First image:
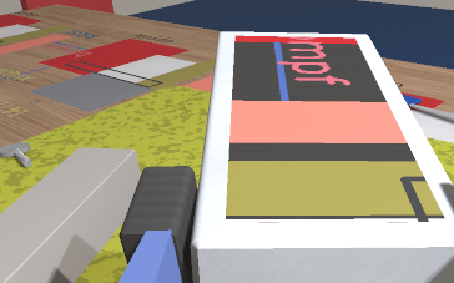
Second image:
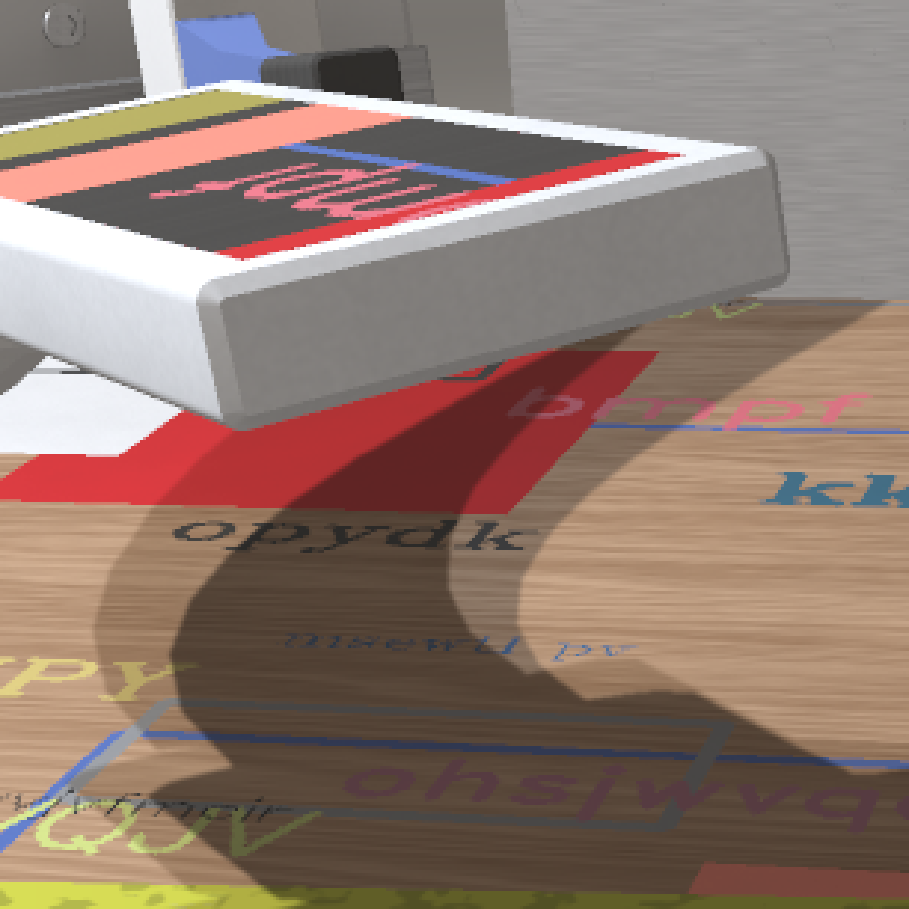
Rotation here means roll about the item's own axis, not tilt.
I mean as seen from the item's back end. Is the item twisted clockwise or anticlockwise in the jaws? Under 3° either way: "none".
Clockwise
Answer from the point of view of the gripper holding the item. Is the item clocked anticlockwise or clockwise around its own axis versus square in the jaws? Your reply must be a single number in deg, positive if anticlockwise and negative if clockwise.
-4.2
